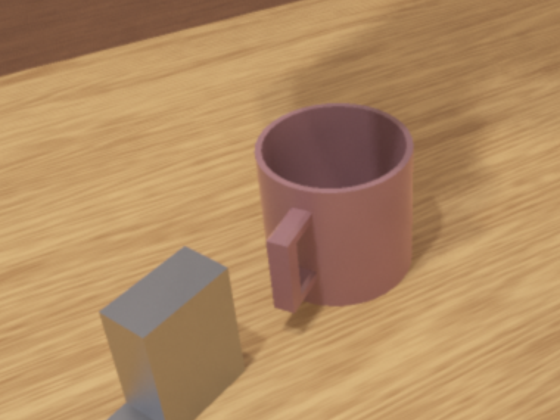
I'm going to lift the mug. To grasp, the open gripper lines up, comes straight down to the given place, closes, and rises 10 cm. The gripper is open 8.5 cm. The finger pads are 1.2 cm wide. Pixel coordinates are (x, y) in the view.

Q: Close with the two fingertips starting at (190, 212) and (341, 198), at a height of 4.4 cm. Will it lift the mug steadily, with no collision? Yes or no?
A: Yes
